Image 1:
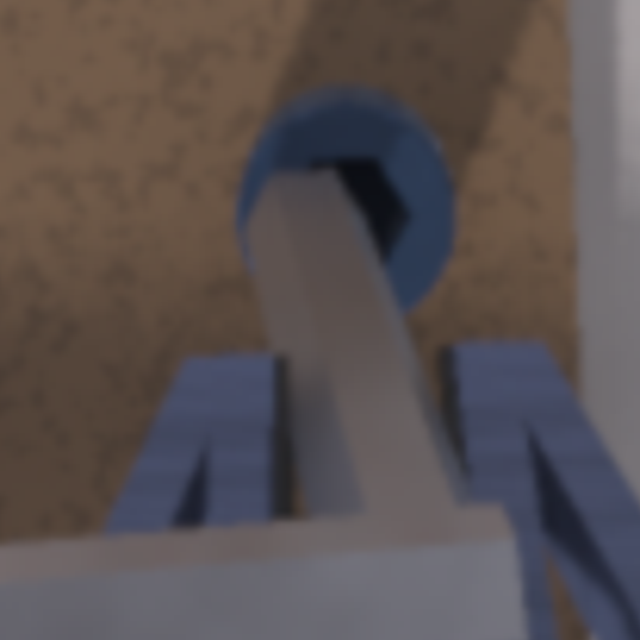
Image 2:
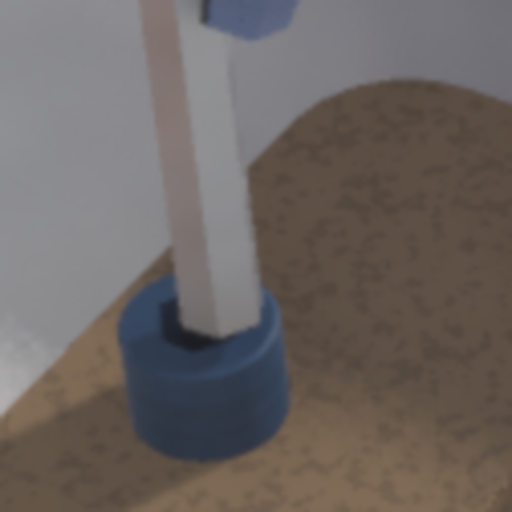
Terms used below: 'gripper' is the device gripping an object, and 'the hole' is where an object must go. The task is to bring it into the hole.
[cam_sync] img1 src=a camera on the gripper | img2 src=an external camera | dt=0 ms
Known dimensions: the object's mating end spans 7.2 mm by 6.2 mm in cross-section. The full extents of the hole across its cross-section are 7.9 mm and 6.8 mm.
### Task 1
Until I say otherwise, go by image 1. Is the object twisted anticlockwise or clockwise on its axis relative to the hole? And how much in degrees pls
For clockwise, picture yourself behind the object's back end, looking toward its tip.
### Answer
2 deg anticlockwise

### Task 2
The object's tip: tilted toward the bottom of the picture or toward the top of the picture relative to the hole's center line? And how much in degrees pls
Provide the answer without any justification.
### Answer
6 deg up

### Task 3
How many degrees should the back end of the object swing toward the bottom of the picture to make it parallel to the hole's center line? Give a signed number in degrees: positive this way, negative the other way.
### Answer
-6

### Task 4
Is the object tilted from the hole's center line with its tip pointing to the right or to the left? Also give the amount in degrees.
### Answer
6 deg left

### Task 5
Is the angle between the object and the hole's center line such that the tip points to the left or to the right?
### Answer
Left
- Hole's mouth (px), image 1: (346, 216)
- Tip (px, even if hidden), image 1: (303, 223)
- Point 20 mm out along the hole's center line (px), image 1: (349, 279)
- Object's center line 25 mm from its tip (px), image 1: (346, 363)
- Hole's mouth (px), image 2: (198, 320)
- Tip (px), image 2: (222, 316)
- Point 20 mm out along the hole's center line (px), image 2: (172, 134)
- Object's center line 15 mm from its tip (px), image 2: (202, 161)
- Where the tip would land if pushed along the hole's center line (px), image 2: (224, 330)
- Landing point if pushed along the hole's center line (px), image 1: (303, 218)
